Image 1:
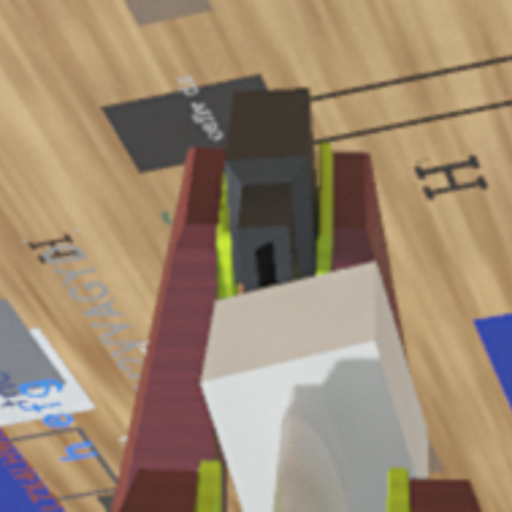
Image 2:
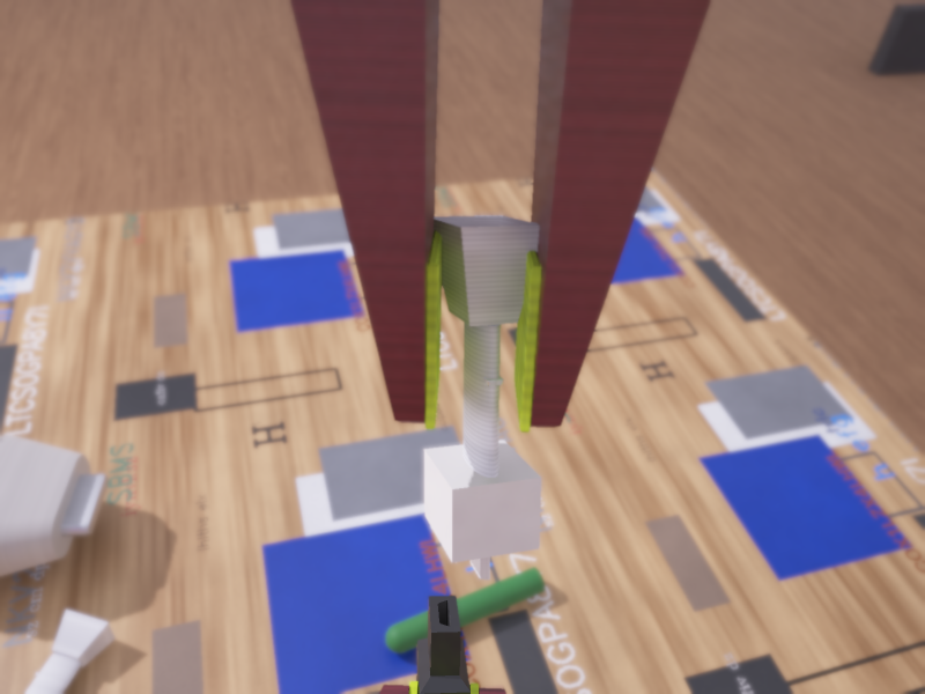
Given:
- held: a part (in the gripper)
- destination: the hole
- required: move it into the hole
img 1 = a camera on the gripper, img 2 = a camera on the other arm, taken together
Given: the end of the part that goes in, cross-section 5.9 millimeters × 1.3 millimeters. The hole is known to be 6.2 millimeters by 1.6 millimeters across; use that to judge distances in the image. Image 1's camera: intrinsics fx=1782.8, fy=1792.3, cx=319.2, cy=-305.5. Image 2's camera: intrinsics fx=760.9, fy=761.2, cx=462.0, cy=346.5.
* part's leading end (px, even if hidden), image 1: [325, 320]
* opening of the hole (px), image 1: [266, 276]
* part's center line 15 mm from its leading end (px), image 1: [317, 437]
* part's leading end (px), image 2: [479, 570]
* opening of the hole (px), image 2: [444, 613]
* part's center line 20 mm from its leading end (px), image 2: [480, 439]
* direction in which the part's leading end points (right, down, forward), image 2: [0.00, 0.97, 0.25]
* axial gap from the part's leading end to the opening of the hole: 7 mm
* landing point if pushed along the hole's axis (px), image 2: [477, 612]
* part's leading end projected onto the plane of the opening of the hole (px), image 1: [325, 272]
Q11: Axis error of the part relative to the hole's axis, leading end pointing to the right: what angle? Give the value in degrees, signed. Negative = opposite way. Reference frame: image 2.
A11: 1.6
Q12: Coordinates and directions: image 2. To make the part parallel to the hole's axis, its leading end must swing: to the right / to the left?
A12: left
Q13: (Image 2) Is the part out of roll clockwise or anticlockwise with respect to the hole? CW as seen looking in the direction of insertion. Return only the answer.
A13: anticlockwise
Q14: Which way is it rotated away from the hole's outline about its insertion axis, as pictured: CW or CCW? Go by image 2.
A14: CCW
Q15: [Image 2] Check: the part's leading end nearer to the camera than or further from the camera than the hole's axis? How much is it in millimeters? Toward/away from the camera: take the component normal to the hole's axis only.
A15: 1 mm further
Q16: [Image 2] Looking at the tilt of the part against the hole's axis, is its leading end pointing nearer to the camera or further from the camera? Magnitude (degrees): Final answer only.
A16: 1.1° nearer
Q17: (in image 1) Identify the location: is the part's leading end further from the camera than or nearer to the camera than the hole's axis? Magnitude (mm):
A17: 1 mm nearer
